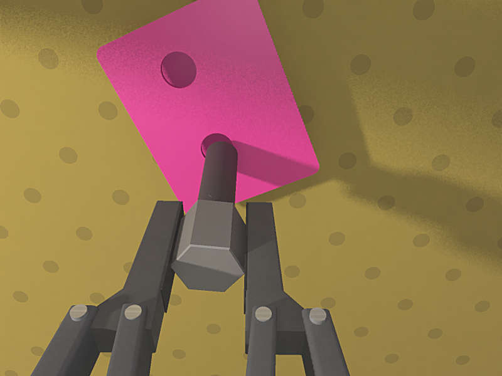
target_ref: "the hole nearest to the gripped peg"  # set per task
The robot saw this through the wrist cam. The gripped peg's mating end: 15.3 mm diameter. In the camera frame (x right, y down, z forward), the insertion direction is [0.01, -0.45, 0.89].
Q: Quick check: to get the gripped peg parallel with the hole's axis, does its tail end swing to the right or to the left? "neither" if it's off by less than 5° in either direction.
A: neither
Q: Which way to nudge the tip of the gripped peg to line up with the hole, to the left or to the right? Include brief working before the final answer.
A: Tip at (222, 155), hole at (217, 148)
Gap along the axis ≈ 2.9 mm
Pushed straight in, it lands at (222, 152)
Its miss has a component of 6.1 px to the right
Scale that way ≈ 2.06 px/mm
Offset = 6.1 / 2.06 = 3.0 mm
Final answer: Left
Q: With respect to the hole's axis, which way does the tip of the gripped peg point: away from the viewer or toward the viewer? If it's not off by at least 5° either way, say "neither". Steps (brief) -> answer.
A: Tip at (222, 155)
50 mm back along its center line: (213, 224)
If it were straight, that would be at (211, 205)
The difference has a component of 19.3 px away from the viewer
At about 2.29 px/mm, that's 19.3 / 2.29 = 8.4 mm
Its tail end leans asin(8.4 / 50) = 10° that way, so its tip points toward the viewer
Final answer: Toward
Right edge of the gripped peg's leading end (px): (237, 158)
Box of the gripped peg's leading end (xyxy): [206, 141, 237, 168]
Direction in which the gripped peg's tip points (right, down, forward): [0.01, -0.60, 0.80]
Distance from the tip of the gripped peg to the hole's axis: 3.3 mm
